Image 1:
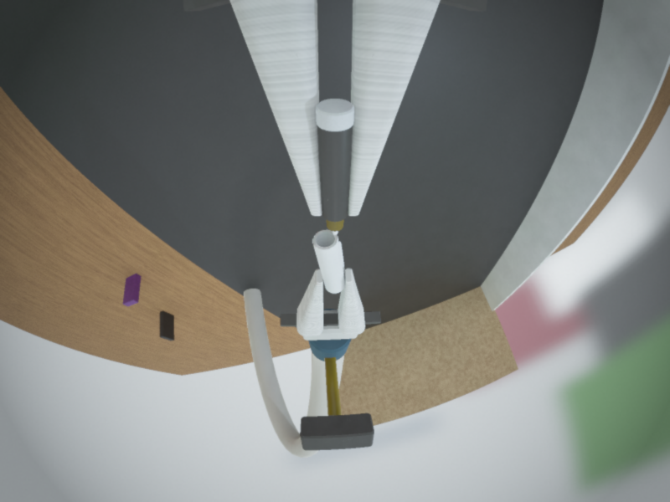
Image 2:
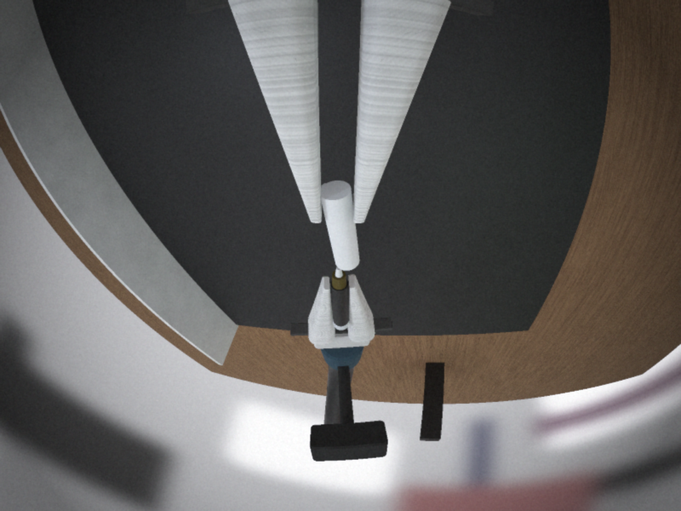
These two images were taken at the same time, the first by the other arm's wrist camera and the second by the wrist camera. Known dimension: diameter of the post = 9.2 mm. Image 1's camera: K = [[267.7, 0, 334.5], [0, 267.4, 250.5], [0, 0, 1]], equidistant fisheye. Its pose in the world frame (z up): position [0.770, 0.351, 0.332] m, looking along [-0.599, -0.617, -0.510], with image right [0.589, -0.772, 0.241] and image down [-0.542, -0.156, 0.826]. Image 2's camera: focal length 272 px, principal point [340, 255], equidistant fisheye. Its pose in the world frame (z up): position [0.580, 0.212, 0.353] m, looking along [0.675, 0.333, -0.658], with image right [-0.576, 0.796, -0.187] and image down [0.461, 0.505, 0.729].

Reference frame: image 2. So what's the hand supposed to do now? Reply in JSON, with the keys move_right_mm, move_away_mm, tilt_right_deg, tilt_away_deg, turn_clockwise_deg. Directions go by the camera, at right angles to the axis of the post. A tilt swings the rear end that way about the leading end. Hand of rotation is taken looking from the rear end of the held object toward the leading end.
{"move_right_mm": -5.2, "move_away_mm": -0.2, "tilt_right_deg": 6, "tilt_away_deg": 3, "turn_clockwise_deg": 0}
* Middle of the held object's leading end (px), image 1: [325, 239]
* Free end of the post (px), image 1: [335, 232]
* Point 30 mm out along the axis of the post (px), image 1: [335, 261]
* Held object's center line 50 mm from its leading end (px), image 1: [334, 283]
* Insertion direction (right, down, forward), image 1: [0.00, -0.54, -0.84]
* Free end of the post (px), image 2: [338, 268]
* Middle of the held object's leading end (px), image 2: [347, 260]
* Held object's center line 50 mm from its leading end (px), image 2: [335, 191]
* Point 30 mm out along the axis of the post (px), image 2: [336, 230]
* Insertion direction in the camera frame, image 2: [0.02, 0.66, 0.75]
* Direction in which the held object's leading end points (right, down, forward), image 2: [0.12, 0.61, 0.78]
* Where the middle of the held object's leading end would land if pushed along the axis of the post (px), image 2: [347, 267]
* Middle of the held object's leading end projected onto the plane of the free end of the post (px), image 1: [324, 232]
